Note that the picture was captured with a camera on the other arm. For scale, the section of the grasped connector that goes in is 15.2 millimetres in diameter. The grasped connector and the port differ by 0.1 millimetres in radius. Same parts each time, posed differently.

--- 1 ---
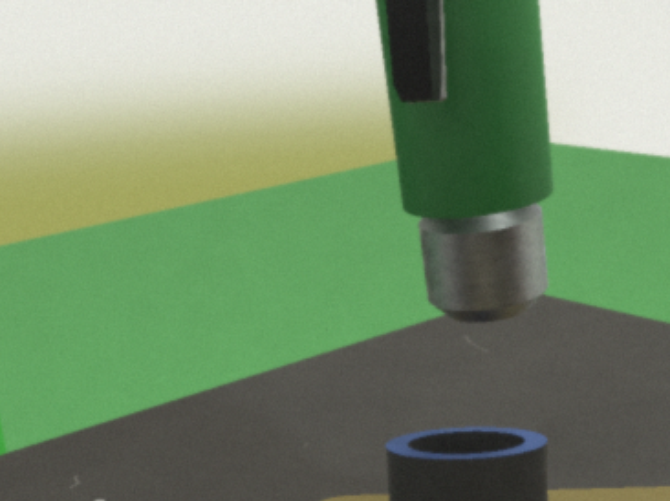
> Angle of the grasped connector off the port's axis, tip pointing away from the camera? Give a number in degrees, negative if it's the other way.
12
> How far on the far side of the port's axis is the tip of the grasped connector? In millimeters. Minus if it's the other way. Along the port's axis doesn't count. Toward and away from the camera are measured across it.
-1.4
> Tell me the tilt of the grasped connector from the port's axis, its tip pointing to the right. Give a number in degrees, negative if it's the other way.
4
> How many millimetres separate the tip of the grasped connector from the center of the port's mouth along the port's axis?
17.3 mm

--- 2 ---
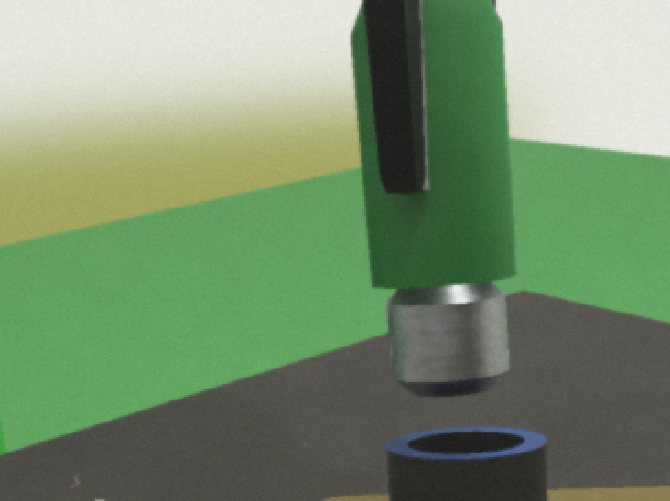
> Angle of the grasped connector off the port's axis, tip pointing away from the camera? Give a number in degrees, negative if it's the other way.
0
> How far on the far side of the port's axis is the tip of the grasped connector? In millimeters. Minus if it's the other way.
-0.3
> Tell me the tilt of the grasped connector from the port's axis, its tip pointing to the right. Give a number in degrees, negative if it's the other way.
2
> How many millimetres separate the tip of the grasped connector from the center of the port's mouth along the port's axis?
7.1 mm

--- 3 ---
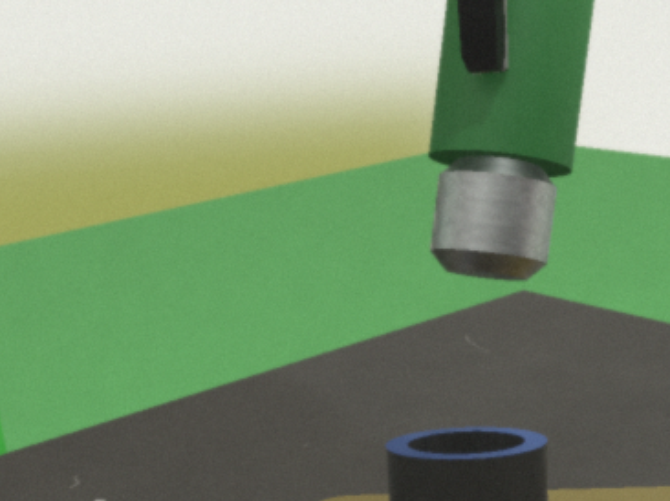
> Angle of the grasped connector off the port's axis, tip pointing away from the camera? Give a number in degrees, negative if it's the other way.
-8
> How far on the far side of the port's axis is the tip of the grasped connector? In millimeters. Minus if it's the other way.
3.2
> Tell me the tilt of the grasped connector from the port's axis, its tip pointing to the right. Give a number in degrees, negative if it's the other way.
-9
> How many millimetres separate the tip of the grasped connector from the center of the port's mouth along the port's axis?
21.1 mm

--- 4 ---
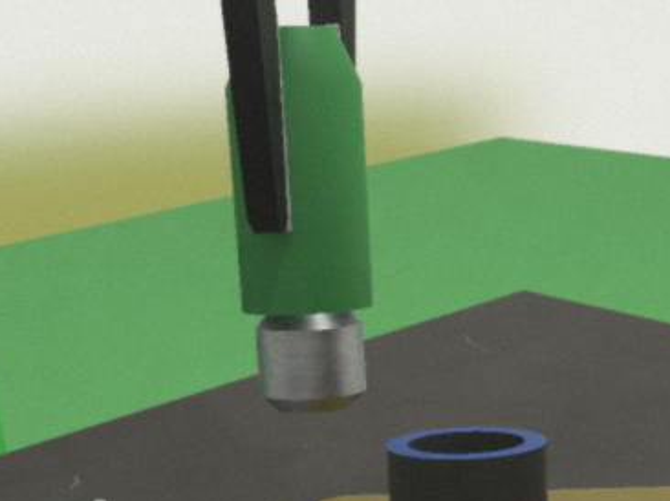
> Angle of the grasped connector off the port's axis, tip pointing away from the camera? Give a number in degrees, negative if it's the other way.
0
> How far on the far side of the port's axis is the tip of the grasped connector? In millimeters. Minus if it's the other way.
18.2
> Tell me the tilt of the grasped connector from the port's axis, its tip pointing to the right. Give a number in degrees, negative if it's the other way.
0
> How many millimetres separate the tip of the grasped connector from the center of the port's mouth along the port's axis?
2.7 mm

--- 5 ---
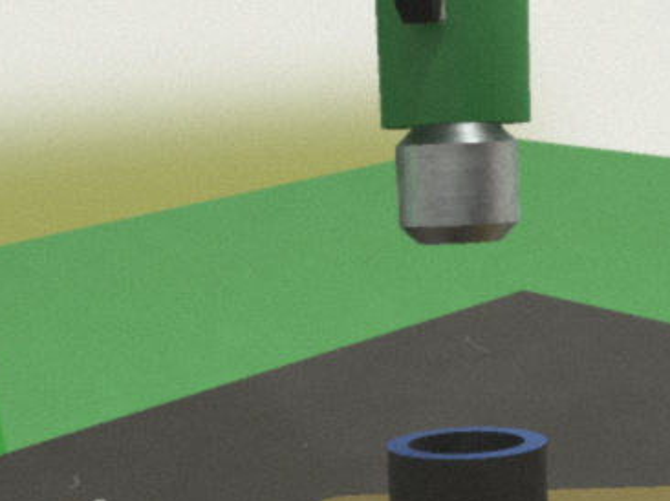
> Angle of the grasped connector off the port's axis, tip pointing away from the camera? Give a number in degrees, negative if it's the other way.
0
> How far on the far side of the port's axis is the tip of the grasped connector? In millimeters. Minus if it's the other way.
0.0
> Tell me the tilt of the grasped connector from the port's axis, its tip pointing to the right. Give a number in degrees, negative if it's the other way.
0
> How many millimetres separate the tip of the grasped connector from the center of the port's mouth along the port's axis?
25.7 mm
